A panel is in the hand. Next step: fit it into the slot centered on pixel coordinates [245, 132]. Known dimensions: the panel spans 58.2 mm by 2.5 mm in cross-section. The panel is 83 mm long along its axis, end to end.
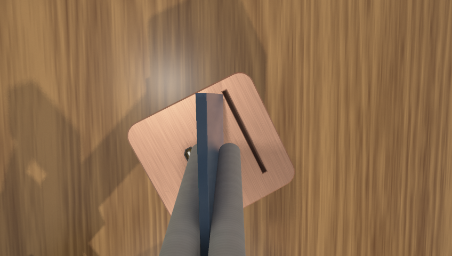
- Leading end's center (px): (221, 142)
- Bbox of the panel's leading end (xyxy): [218, 94, 224, 188]
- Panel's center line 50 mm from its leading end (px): (214, 169)
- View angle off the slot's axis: 12°
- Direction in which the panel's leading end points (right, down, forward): [0.04, -0.17, 0.99]
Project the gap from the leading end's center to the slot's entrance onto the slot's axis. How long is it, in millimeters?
Unclear from nearly end-on: probably 0 to 13 mm. A side view would help.
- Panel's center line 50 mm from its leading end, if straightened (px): (235, 156)
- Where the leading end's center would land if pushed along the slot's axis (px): (220, 141)
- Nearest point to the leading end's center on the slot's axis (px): (246, 132)
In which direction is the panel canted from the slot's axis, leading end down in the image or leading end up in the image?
Up
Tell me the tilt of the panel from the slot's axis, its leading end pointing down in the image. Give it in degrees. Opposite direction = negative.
-6
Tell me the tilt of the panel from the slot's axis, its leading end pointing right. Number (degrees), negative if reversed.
+9
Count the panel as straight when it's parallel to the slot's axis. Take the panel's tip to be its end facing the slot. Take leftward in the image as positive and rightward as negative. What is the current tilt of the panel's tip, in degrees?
-9°
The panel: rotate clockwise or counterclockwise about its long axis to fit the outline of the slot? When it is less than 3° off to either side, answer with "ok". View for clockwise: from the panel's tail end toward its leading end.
Counterclockwise
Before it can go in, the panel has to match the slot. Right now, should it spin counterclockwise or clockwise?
counterclockwise
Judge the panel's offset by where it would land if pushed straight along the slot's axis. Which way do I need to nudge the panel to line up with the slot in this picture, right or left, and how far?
Right, 15.7 mm
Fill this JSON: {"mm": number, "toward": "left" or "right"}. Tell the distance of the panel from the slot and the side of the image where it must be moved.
{"mm": 15.7, "toward": "right"}
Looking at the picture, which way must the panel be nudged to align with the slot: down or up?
Up
